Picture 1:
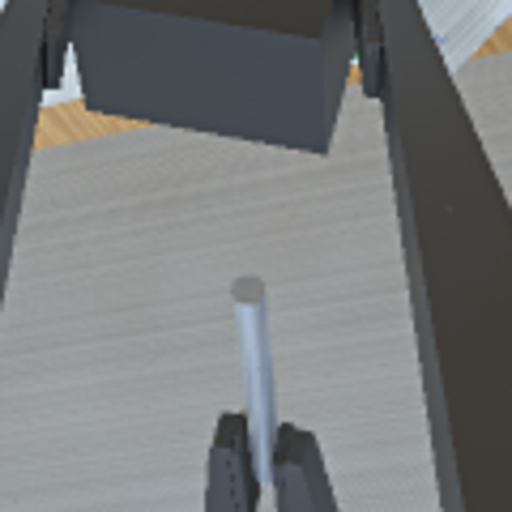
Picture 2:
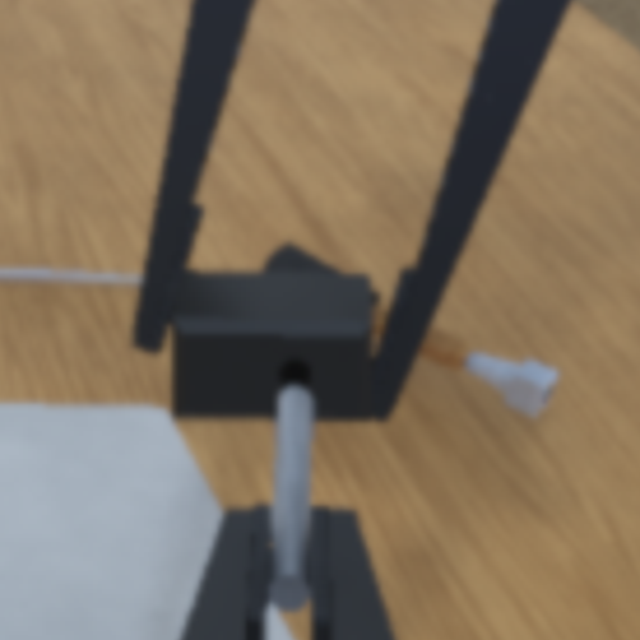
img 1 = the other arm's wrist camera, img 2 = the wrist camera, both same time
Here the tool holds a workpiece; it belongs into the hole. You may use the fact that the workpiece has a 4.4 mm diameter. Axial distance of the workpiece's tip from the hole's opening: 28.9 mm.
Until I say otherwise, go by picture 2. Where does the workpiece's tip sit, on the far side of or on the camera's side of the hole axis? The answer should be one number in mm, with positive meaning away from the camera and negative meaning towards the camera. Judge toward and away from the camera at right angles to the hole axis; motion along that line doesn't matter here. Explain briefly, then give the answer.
Picture 2: leading end at (295, 402), hole at (295, 374)
Picture 1: leading end at (248, 289), hole at (250, 93)
Let g be the gap along the axis, d the offset away from picture 2's camera, and s the offset to the right in picture 2
s ≈ 0.0 mm
In picture 2 it looks 3.6 mm out along the axis: 0.39 g + 0.92 d = 3.6
In picture 1 it looks 24.0 mm out along the axis: 0.61 g - 0.74 d + 0.27 s = 24.0
Solving: g = 29.1 mm, d = -8.4 mm
Answer: -8.4
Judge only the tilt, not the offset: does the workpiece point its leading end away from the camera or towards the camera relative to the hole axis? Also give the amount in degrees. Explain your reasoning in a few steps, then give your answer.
If it were straight, the workpiece would be seen about 24° from end-on
It's seen about 24° from end-on
Its rear end leans 24 - 24 = 0°
Answer: 0°
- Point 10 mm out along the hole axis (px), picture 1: (255, 144)
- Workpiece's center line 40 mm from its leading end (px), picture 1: (265, 443)
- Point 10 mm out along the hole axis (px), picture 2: (294, 402)
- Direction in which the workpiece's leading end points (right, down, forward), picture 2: [0.00, -0.33, 0.94]
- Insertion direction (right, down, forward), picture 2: [-0.01, -0.33, 0.94]
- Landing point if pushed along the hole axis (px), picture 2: (296, 319)
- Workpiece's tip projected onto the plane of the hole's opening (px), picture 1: (231, 152)
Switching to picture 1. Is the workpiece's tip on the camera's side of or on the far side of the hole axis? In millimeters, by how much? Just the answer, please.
Camera's side, 7.9 mm
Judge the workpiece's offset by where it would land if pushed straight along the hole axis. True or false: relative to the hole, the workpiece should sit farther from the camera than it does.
True
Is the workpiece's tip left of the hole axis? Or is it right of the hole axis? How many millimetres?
Left, 2.9 mm
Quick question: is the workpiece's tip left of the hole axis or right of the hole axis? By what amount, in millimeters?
Left, 2.9 mm
